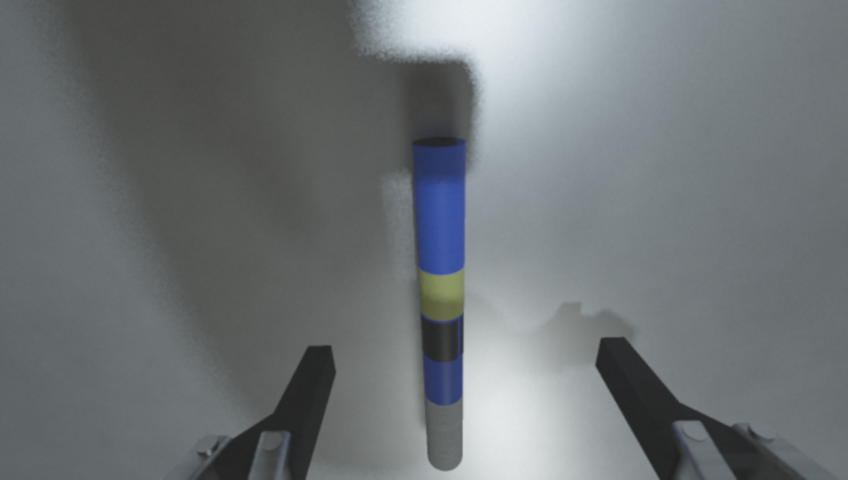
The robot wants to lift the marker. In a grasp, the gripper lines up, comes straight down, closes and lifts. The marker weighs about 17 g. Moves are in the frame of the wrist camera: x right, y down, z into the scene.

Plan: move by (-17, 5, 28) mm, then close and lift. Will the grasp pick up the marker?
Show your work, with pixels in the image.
Open fingertips: (309, 350) and (522, 344)
Their height above the table: 4 mm
Way in: clear.
The fingers overlap it by 12 mm from their tips.
Width at the pads: 16 mm
Once gripped, the pads press on it head-on.
Weight: about 17 g
Center of mass: (442, 331), 10 mm horizontally from the middle of where it's gripped
The pads can hold that.
Answer: Yes.

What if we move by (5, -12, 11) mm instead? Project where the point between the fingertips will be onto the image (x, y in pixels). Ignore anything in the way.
(474, 311)

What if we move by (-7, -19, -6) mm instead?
(445, 298)
